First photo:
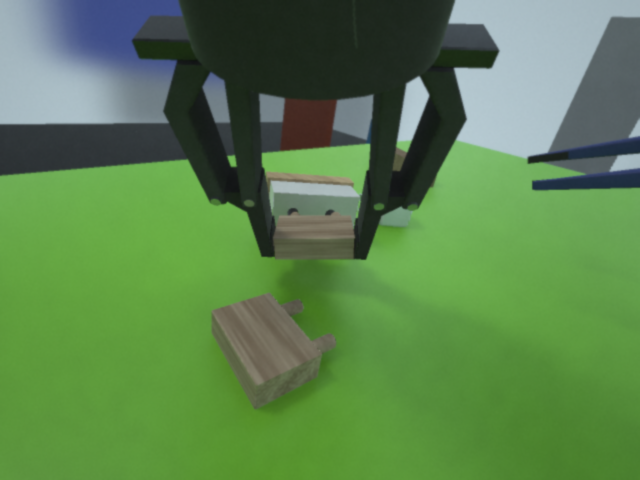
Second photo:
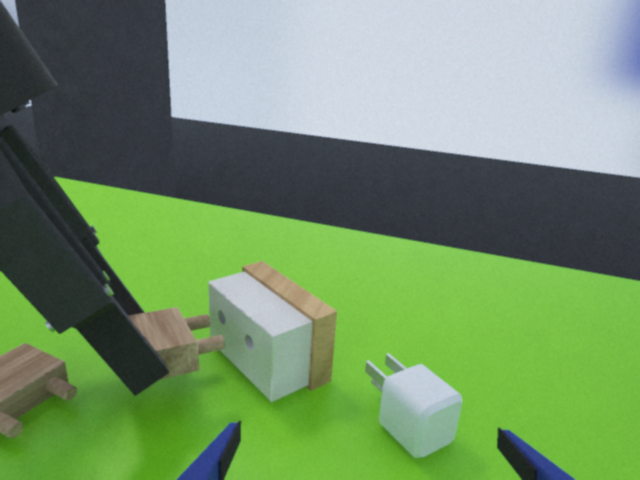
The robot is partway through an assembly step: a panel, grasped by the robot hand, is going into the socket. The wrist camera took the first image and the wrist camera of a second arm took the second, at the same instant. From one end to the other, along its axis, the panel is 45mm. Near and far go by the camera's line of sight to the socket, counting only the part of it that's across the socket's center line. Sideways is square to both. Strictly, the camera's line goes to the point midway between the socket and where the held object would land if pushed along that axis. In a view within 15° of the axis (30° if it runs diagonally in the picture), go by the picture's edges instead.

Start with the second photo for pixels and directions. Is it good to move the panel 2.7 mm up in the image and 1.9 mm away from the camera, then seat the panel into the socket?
Not yet. That move goes the wrong way. Tilt the panel's back end 8° down in the image and 11° toward the camera, pivoting on its leading end. Turn it 9° clockwise, as seen from its back end. Shift the panel 2.7 mm down in the image and 1.9 mm away from the camera. Then guide it straight in.
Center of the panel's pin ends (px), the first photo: (315, 216)
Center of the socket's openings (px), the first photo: (311, 213)
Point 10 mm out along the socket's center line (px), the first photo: (314, 219)
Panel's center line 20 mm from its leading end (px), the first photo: (315, 229)
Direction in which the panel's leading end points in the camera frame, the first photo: [0.01, -0.47, 0.88]
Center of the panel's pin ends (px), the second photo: (215, 330)
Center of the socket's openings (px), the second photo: (235, 329)
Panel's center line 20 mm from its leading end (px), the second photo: (175, 338)
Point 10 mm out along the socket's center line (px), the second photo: (217, 335)
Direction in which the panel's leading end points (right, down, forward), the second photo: [0.90, -0.13, 0.41]
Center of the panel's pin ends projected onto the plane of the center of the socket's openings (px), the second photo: (234, 324)
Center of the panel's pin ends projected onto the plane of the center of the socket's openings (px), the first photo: (312, 209)
